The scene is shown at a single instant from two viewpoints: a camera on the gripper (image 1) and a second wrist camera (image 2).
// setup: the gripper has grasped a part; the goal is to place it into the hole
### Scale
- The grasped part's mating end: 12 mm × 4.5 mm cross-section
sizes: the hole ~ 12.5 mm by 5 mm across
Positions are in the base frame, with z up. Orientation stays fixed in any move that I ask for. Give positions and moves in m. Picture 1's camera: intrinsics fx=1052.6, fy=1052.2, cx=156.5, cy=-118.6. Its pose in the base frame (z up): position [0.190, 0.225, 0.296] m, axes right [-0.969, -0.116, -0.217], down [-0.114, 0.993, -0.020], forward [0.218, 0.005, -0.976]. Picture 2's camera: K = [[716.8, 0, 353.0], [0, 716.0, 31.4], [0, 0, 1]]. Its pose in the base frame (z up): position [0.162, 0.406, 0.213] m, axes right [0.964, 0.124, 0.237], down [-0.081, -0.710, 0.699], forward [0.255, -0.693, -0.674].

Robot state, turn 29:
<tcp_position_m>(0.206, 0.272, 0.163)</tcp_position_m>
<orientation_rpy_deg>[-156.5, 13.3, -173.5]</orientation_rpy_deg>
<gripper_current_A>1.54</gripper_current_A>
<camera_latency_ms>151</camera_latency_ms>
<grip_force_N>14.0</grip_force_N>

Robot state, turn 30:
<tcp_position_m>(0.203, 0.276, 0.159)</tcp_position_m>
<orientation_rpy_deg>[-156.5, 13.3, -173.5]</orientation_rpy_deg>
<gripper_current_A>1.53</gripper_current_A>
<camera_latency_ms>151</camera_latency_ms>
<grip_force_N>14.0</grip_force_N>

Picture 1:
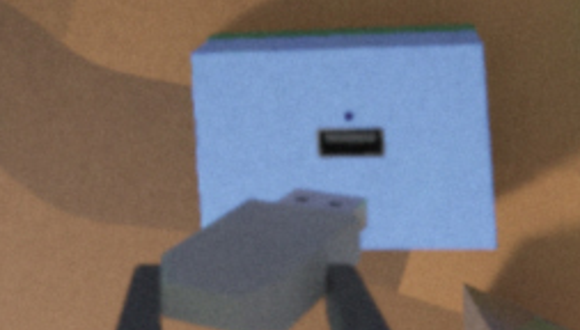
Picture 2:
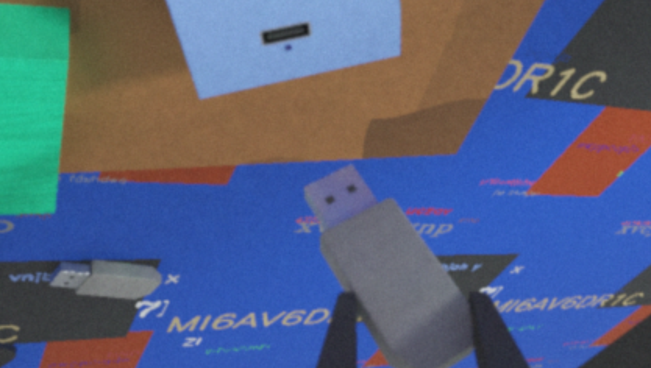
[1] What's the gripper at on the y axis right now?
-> 0.276 m
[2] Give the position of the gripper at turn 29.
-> (0.206, 0.272, 0.163)
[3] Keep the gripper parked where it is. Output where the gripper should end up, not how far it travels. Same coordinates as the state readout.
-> (0.203, 0.276, 0.159)
